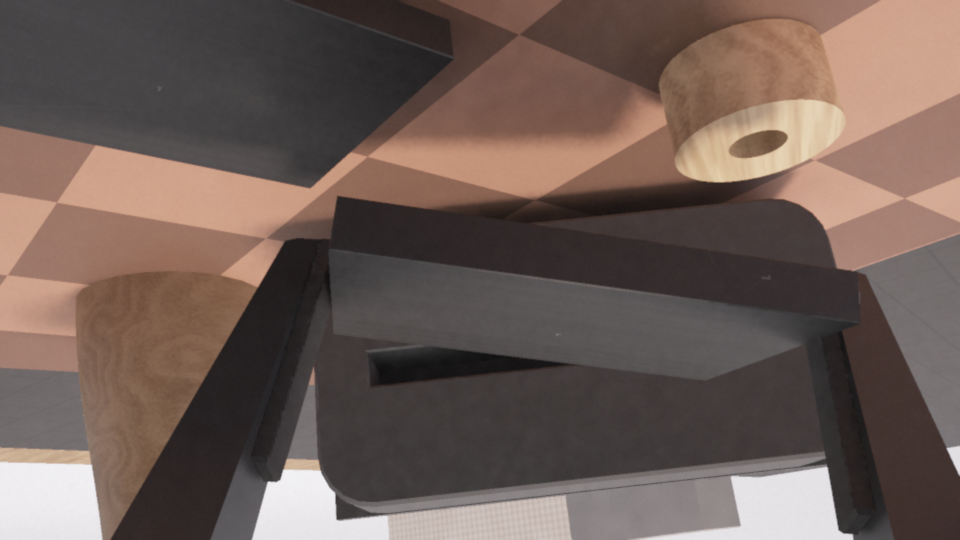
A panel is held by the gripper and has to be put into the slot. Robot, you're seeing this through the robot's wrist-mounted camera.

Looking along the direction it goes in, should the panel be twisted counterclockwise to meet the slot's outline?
Yes.
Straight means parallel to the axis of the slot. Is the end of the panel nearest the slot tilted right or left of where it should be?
left
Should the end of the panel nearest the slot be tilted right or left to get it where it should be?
right
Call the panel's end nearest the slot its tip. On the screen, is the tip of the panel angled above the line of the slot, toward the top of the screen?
Yes
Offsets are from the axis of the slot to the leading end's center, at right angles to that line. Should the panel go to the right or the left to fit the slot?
It should go to the right.
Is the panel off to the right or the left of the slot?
It's off to the left.
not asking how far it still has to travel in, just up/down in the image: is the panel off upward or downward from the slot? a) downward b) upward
a
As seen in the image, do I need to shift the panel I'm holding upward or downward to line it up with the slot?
upward
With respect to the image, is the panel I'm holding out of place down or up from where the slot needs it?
down
